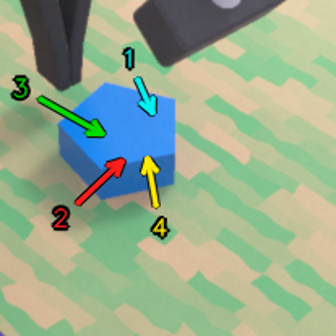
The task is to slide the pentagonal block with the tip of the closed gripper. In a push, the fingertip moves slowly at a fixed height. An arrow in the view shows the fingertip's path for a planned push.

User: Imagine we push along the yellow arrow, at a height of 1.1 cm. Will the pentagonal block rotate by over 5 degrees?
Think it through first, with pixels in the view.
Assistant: The push goes from (156, 205) to (147, 159).
In the view, it goes mostly up.
The center of mass is at (122, 140).
The push's line passes right of the center of mass.
Pushing up, right of the center of mass, turns it counterclockwise.
Answer: Yes
